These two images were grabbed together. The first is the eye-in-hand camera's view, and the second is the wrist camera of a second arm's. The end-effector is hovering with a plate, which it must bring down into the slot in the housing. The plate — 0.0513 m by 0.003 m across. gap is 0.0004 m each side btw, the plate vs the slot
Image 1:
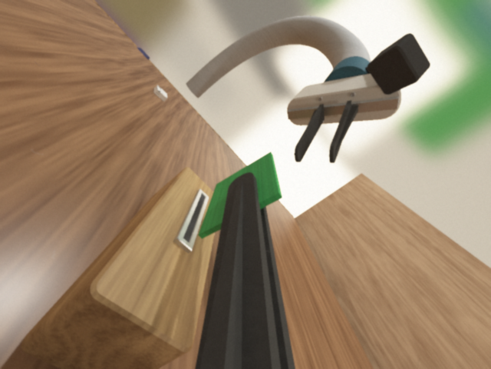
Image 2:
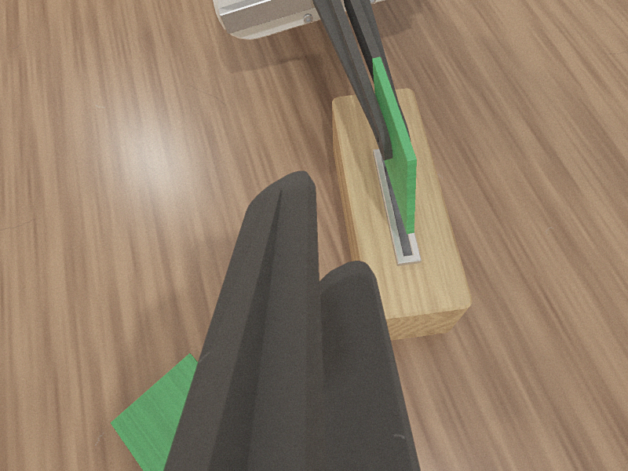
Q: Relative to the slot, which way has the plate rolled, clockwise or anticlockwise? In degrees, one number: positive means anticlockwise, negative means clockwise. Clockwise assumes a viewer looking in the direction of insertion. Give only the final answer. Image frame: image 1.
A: +2

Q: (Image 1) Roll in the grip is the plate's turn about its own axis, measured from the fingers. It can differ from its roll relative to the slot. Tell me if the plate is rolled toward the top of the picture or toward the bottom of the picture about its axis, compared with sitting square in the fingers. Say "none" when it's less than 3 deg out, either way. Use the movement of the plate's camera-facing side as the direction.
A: none

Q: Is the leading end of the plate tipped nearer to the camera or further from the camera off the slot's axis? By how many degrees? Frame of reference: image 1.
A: further, 4 deg

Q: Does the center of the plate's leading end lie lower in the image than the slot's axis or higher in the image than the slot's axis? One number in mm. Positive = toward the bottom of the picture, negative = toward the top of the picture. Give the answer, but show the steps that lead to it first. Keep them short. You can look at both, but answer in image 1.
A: Leading end at [210, 206], slot at [197, 213]
Gap along the axis ≈ 10.7 mm
Pushed straight in, it lands at [197, 216]
Its miss has a component of 3.0 px toward the bottom of the picture
Scale that way ≈ 1.62 px/mm
Offset = 3.0 / 1.62 = 1.9 mm
Answer: +1.9

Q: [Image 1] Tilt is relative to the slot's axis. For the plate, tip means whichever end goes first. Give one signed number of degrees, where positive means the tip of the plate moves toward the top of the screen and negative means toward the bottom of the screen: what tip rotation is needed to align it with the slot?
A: -7

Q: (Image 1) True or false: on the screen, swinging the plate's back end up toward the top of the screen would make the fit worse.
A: False

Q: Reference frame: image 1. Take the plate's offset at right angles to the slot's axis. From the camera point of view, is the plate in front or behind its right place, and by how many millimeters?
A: In front, 2.2 mm
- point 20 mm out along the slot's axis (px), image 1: [220, 194]
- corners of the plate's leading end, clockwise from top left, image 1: [216, 184], [218, 187], [201, 239], [197, 235]
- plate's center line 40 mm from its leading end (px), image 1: [267, 174]
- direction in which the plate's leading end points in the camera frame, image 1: [-0.83, 0.47, 0.30]
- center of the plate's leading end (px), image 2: [394, 183]
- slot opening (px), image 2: [396, 201]
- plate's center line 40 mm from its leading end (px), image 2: [393, 114]
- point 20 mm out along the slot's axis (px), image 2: [401, 176]
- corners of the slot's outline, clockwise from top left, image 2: [380, 153], [389, 152], [412, 254], [403, 255]
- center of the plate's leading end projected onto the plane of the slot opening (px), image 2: [392, 196]

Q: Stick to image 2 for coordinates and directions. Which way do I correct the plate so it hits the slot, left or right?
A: right
